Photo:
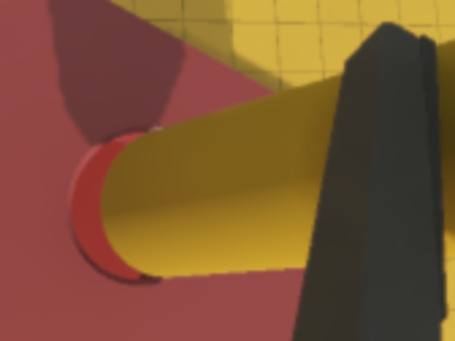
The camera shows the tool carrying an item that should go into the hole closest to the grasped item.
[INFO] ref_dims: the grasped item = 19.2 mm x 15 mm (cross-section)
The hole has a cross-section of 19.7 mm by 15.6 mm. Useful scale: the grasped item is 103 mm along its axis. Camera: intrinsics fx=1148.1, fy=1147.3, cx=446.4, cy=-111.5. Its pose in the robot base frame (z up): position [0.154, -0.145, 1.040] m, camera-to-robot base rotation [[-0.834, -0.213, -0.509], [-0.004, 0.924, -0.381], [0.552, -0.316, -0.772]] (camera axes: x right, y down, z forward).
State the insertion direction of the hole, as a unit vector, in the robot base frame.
[0.00, 0.00, -1.00]

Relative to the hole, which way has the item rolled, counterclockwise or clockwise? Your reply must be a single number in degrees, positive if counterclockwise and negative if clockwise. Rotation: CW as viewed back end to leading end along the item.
+4.1

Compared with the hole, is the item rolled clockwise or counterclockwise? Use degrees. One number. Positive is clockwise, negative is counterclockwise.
-4.1

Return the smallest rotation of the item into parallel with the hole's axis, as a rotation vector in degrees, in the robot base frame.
[1, 4, 0]

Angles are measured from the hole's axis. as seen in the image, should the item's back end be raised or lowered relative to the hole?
it should be raised.

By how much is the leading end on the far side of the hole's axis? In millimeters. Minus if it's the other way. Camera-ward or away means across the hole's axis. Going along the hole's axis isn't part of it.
+0.6

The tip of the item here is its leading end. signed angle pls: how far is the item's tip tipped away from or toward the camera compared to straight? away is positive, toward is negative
-3.1°

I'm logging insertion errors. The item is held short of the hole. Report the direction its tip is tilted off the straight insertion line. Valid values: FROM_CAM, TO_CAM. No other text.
TO_CAM

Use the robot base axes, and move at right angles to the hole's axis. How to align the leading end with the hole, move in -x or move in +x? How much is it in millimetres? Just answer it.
+x, 0.8 mm
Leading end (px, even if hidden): [168, 201]
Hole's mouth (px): [145, 203]
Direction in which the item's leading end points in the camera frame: [-0.60, 0.28, 0.75]
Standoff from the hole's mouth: 6.7 mm
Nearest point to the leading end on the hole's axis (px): [163, 198]
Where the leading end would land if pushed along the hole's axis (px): [150, 206]
